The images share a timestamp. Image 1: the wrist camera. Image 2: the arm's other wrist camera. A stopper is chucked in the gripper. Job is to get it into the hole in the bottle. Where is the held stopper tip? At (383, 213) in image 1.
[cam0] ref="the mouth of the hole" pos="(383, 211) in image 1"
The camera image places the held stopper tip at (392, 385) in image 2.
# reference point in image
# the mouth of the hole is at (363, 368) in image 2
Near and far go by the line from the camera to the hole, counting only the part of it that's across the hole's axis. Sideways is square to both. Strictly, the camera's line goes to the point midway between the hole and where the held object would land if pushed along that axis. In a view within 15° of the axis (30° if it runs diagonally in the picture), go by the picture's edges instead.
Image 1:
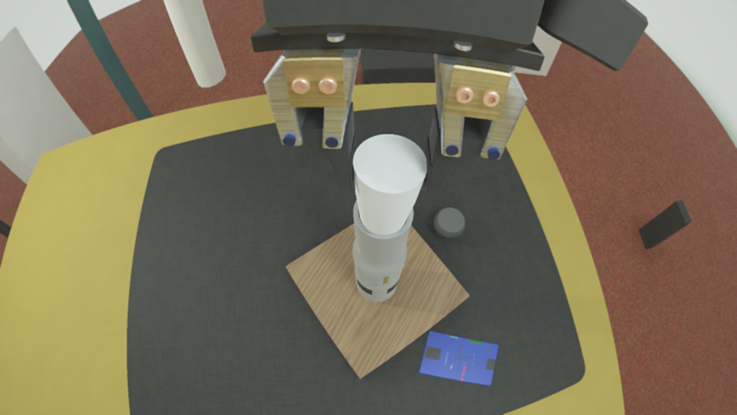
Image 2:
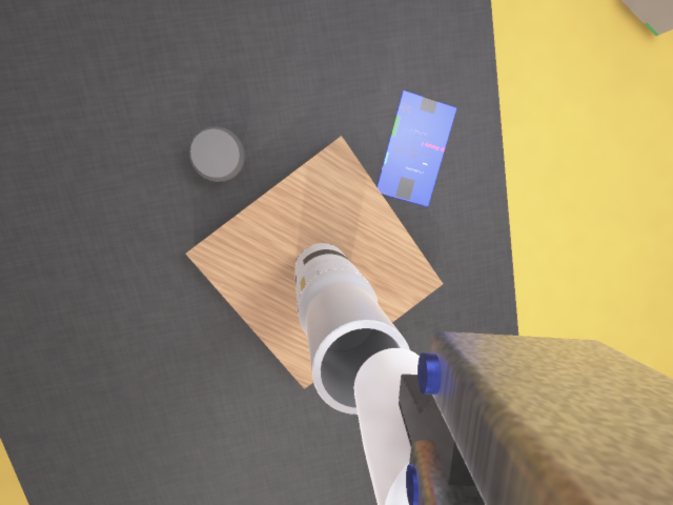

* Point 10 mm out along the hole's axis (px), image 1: (384, 201)
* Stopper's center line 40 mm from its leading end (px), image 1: (390, 165)
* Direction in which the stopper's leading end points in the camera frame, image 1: [-0.04, 0.46, 0.89]
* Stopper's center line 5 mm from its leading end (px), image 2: (398, 394)
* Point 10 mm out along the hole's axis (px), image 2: (370, 385)
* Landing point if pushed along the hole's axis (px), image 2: (384, 369)
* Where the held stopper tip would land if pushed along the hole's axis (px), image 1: (382, 222)
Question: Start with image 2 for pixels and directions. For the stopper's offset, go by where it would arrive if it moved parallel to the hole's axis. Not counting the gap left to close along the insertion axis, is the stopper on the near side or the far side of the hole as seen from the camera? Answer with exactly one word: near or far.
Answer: far
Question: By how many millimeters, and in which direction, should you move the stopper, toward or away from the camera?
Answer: 3 mm toward the camera
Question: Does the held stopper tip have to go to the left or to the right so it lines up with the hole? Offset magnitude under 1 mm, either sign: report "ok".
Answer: Left
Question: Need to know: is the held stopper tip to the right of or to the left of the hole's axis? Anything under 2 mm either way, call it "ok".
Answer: Right
